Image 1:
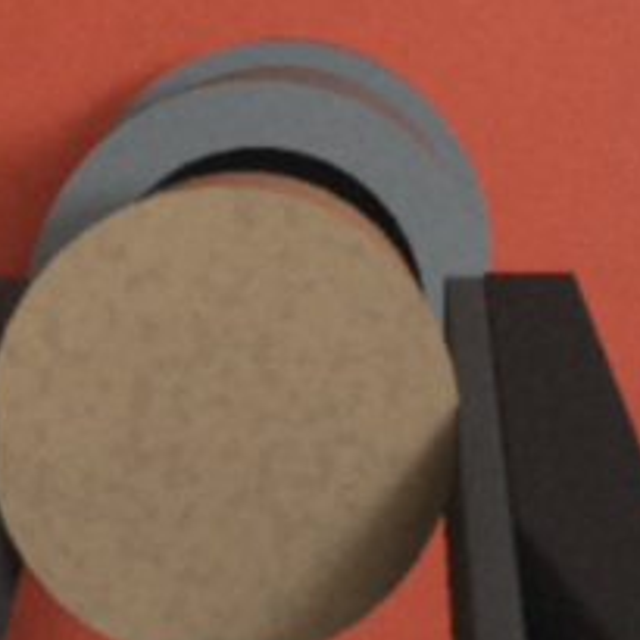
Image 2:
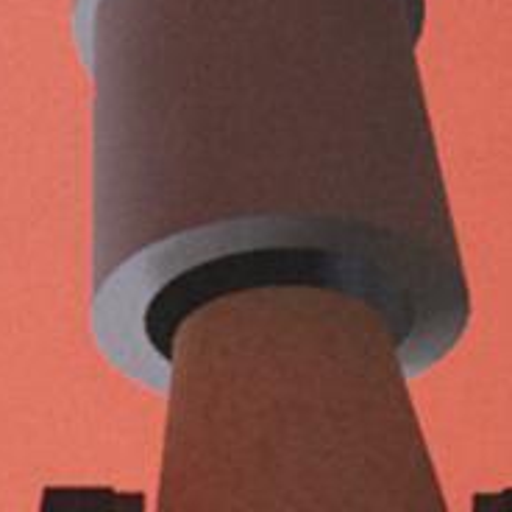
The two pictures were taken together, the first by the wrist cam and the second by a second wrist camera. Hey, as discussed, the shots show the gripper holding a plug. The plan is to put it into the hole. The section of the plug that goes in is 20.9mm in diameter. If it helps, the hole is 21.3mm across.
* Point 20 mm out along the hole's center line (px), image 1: (238, 378)
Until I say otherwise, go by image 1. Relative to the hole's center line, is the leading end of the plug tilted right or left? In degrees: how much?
0.0 deg
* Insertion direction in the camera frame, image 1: [0.00, 0.06, 1.00]
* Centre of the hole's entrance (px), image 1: (258, 315)
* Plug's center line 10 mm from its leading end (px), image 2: (294, 474)
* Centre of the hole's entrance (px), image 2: (278, 322)
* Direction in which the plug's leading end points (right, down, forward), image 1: [0.00, 0.06, 1.00]
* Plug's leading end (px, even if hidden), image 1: (256, 319)
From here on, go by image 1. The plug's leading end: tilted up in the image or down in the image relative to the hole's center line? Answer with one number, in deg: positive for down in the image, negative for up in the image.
0.0
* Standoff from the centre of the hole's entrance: 2 mm
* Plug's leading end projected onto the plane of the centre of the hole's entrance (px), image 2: (278, 322)
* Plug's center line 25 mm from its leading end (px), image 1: (228, 405)
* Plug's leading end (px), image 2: (280, 343)
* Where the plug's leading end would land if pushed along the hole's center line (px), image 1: (258, 314)
